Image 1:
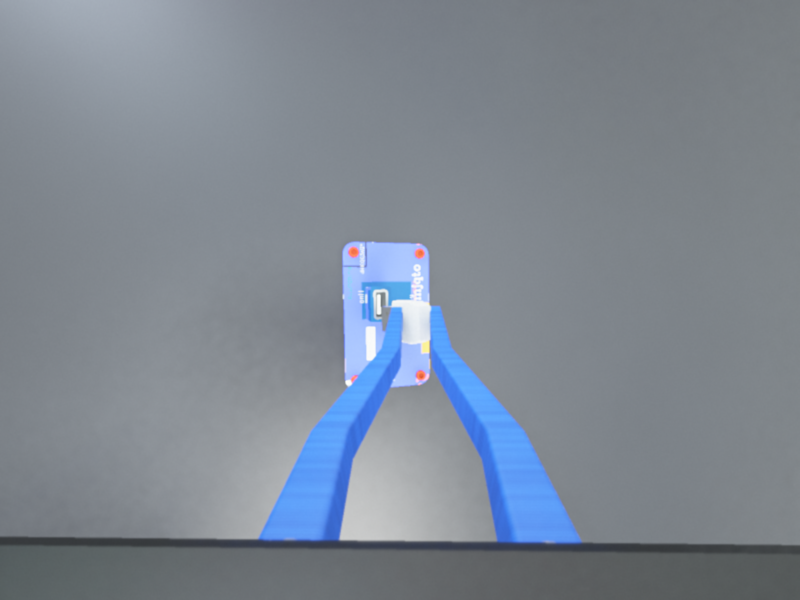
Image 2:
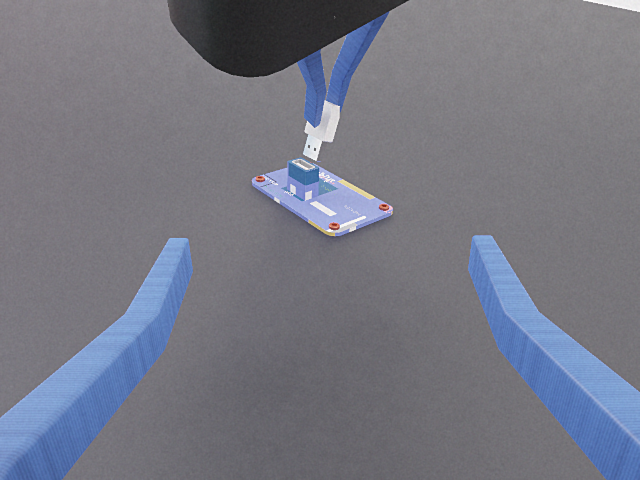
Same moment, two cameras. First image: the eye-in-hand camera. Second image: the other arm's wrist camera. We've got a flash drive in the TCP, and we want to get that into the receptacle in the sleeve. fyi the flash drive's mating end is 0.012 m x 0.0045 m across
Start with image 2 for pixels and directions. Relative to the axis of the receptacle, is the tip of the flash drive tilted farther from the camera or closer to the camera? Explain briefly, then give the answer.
If it were straight, the flash drive would be seen about 66° from end-on
It's seen about 79° from end-on
Its tail end leans 79 - 66 = 13° farther from the camera, so its tip points closer to the camera
Answer: Closer
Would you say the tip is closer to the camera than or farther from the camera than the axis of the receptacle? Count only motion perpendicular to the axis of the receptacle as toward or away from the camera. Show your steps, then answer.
Tip at [312, 157], receptacle at [303, 164]
Gap along the axis ≈ 6.1 mm
Pushed straight in, it lands at [311, 167]
Its miss has a component of 3.3 px closer to the camera
Scale that way ≈ 0.73 px/mm
Offset = 3.3 / 0.73 = 4.5 mm
Answer: Closer
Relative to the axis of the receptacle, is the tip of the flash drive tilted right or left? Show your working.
Tip at [312, 157]
30 mm back along its center line: [327, 105]
If it were straight, that would be at [314, 106]
The difference has a component of 13.1 px right
At about 1.85 px/mm, that's 13.1 / 1.85 = 7.1 mm
Its tail end leans asin(7.1 / 30) = 14° that way, so its tip points left
Answer: Left
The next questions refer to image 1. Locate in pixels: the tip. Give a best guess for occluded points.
[385, 318]
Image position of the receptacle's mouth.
[380, 304]
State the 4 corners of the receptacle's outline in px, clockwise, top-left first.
[375, 291], [385, 291], [386, 317], [376, 317]
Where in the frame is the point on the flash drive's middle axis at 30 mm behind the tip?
[422, 322]
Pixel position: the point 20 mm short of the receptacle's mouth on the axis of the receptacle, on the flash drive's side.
[389, 306]
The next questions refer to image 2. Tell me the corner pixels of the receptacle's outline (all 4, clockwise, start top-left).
[293, 161], [300, 159], [313, 167], [306, 169]
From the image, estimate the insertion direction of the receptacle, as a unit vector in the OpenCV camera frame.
[-0.04, 0.85, 0.52]
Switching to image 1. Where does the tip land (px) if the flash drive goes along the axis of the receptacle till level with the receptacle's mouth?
[383, 317]
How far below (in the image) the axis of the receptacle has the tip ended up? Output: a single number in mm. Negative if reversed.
6.6
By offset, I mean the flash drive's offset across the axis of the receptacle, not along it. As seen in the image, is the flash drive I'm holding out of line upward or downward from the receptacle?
downward
